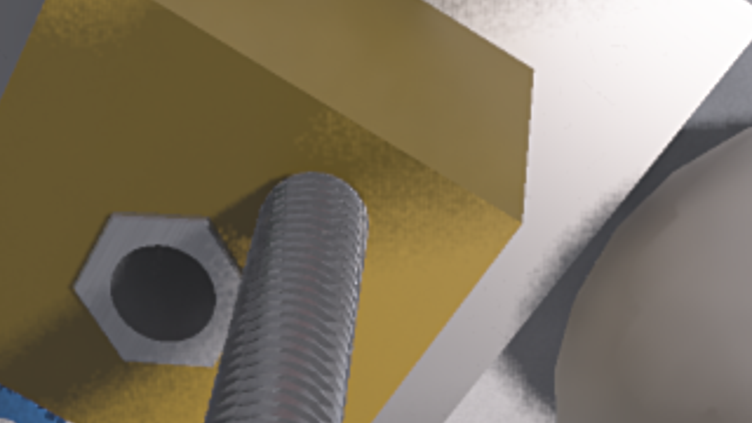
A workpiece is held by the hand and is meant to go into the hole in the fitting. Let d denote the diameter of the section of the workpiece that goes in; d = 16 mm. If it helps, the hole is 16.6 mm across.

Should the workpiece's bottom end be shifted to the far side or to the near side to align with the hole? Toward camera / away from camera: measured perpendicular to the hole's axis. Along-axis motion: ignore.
Far side

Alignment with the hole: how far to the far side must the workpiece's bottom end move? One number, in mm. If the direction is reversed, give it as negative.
21

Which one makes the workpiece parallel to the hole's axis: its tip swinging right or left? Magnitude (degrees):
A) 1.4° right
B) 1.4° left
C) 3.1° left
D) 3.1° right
D

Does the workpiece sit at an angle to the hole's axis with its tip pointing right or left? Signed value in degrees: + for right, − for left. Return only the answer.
-3.1
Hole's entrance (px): [162, 294]
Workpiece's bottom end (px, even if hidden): [313, 220]
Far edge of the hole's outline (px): [146, 337]
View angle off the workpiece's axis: 25.4°
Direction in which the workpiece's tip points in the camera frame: [0.14, -0.59, 0.79]
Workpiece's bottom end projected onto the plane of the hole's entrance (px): [314, 218]
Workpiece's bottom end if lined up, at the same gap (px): [162, 296]
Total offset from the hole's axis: 27 mm
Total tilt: 3.4°
